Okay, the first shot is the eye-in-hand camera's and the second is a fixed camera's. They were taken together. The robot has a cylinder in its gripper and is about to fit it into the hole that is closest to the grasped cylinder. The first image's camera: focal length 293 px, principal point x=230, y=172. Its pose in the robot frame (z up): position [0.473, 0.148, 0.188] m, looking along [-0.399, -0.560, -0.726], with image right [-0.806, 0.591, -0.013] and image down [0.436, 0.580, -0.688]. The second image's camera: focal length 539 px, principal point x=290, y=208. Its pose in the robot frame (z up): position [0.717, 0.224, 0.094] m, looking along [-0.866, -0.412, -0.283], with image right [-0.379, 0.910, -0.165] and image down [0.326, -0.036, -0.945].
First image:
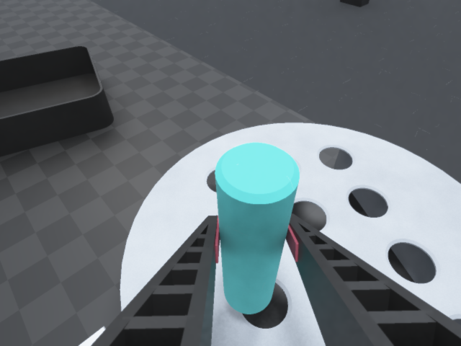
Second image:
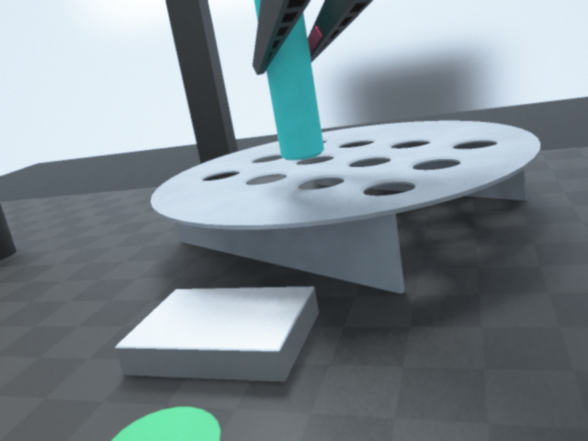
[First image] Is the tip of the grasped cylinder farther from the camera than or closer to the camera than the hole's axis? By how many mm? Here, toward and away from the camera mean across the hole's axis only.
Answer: Closer, 3 mm
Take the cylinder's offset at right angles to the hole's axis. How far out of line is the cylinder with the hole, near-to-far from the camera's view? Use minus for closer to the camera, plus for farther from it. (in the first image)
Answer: -3 mm
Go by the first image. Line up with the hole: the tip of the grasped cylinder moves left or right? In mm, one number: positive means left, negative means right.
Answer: -9
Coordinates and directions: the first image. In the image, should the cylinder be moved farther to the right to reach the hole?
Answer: Yes
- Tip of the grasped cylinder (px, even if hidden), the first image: x=248, y=289
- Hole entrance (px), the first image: x=263, y=301
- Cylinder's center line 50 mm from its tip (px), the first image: x=251, y=240
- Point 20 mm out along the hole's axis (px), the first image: x=266, y=287
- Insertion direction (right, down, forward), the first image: [0.01, 0.69, 0.73]
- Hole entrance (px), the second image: x=320, y=181
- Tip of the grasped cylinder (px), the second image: x=303, y=155
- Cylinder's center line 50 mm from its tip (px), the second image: x=288, y=68
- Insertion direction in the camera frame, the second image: [0.17, 0.94, 0.28]
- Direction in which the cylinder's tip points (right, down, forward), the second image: [0.17, 0.94, 0.28]
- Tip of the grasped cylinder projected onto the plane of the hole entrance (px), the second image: x=308, y=186
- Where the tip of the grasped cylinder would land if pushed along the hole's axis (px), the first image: x=247, y=302
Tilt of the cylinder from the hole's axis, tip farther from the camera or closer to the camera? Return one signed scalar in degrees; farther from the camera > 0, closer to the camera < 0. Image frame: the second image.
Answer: 0
